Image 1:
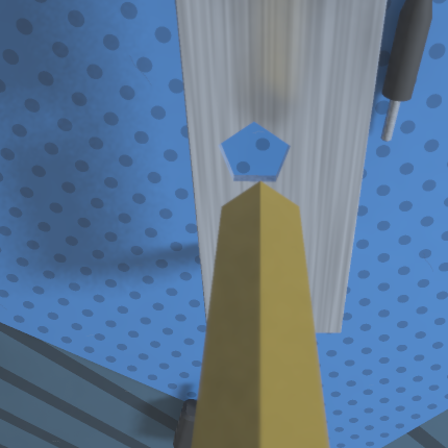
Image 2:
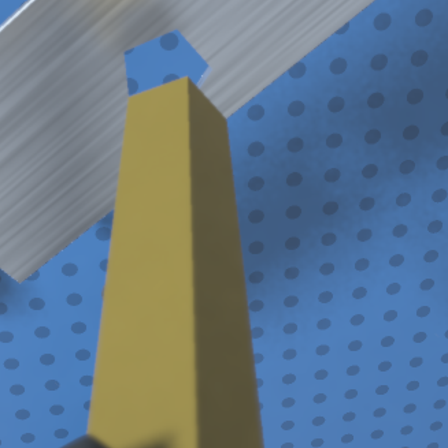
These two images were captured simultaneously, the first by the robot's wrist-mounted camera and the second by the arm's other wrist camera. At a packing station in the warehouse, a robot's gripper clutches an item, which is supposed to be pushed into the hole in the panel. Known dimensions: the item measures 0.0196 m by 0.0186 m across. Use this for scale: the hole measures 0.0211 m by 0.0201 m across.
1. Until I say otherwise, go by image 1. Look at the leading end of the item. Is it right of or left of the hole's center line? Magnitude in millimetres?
2 mm right
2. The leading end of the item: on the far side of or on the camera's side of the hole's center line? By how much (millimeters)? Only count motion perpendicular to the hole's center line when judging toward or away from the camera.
0 mm
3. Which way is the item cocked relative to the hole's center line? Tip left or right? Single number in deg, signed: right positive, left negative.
-1
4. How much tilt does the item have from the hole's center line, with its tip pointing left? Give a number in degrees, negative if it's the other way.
1
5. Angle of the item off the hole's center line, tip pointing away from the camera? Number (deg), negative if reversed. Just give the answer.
8
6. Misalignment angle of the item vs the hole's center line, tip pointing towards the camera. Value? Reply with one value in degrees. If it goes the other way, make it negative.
-8
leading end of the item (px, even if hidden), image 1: x=260, y=215
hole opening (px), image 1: x=254, y=155
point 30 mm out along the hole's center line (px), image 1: x=250, y=216
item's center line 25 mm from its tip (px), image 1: x=260, y=270
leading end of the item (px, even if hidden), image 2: x=174, y=119
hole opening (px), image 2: x=165, y=74
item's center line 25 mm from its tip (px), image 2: x=173, y=191
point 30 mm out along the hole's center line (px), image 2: x=182, y=129
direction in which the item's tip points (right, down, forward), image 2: [0.00, -0.54, 0.84]
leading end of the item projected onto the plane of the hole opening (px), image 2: x=158, y=66
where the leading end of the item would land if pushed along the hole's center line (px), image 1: x=262, y=156
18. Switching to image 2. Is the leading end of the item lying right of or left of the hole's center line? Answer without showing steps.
left
